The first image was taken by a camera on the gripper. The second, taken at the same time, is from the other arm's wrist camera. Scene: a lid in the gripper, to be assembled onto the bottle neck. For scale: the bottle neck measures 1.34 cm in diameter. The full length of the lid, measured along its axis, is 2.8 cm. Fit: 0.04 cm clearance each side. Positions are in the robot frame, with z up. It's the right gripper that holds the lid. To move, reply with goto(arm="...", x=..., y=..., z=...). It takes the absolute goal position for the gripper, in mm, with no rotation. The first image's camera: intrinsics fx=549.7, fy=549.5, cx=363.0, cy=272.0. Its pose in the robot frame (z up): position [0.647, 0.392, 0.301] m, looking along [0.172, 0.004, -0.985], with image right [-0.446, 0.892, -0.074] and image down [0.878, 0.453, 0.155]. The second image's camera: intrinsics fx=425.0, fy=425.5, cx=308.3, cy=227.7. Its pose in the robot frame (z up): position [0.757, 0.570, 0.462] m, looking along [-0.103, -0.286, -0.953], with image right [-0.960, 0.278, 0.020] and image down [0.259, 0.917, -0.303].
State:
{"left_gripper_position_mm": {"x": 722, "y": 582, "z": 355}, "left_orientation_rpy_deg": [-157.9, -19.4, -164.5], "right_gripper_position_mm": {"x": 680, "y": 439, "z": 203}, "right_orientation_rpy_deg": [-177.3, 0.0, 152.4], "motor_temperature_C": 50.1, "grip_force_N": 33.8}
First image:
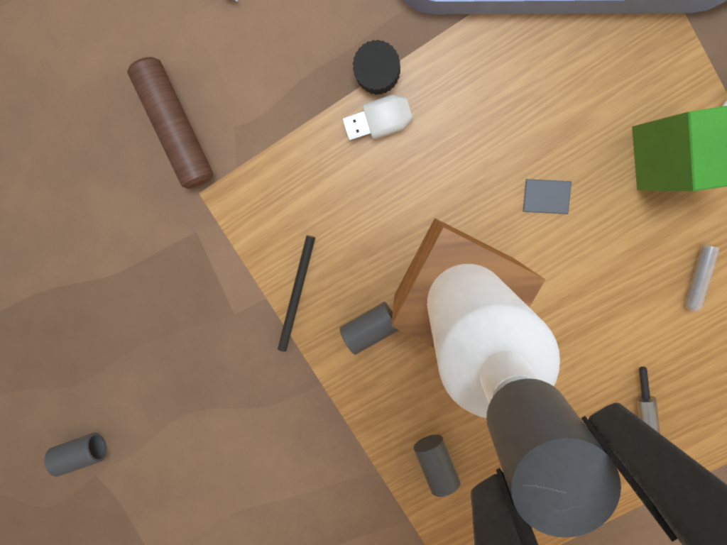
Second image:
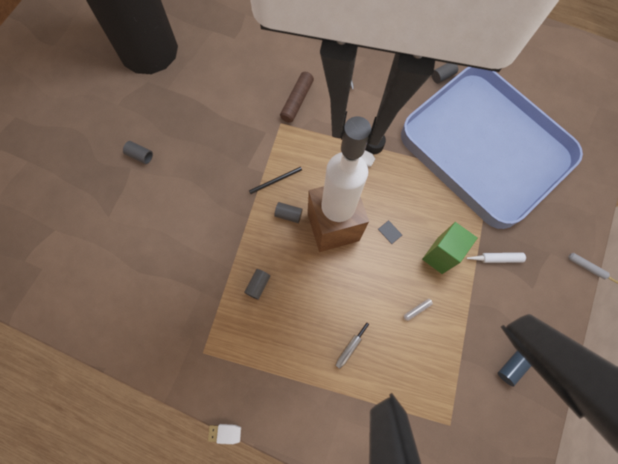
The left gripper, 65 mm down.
goto(arm="left", x=722, y=582, z=290)

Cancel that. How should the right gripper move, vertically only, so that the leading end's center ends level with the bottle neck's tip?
goto(arm="right", x=680, y=439, z=195)
